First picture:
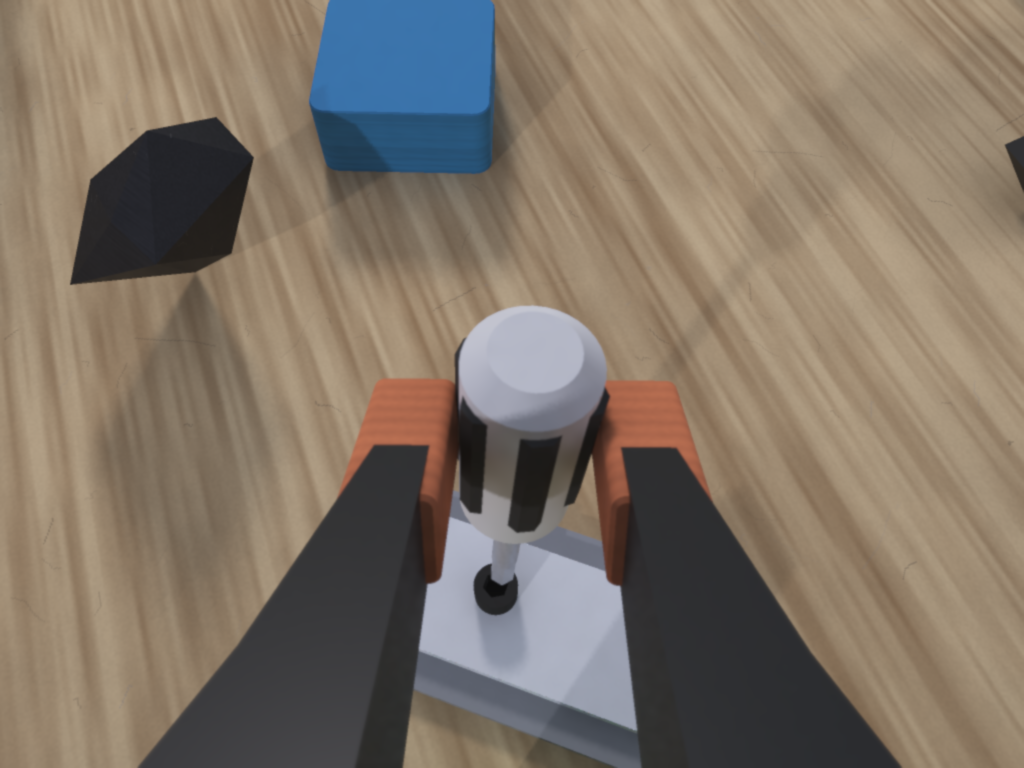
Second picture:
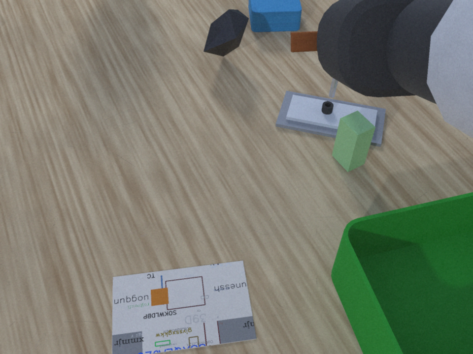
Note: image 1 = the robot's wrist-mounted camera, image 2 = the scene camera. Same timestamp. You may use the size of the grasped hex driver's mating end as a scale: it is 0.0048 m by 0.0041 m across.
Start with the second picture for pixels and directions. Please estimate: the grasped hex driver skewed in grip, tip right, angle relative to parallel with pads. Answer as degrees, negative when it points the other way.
-4
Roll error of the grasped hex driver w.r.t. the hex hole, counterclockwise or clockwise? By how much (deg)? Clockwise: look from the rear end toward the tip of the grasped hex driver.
counterclockwise, 19°
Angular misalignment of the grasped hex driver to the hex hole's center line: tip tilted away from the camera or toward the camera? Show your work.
Tip at (331, 96)
10 mm back along its center line: (333, 86)
If it were straight, that would be at (333, 86)
The difference has a component of 0.5 px away from the camera
At about 0.82 px/mm, that's 0.5 / 0.82 = 0.6 mm
Its rear end leans asin(0.6 / 10) = 3° that way, so its tip points toward the camera
So: toward
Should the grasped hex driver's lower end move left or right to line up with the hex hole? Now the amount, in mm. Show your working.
Tip at (331, 96), hex hole at (328, 104)
Gap along the axis ≈ 9.5 mm
Pushed straight in, it lands at (329, 104)
Its miss has a component of 1.6 px right
Scale that way ≈ 1.23 px/mm
Offset = 1.6 / 1.23 = 1.3 mm
So: left, 1.3 mm
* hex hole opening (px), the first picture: (495, 585)
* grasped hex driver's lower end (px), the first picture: (502, 573)
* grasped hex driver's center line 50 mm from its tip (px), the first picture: (518, 462)
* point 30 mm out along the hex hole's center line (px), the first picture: (493, 540)
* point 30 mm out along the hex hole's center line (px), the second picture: (333, 76)
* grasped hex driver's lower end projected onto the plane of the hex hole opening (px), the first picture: (502, 586)
